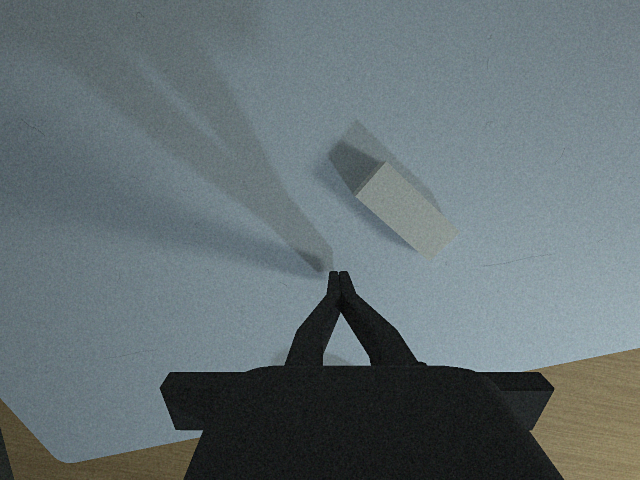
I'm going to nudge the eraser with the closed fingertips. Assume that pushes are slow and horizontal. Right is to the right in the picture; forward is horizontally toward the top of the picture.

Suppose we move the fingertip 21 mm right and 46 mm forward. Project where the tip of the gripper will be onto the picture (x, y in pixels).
[380, 201]

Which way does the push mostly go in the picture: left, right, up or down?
up

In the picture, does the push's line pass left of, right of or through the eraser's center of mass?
Left of it

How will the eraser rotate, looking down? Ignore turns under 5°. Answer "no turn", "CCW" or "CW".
CW
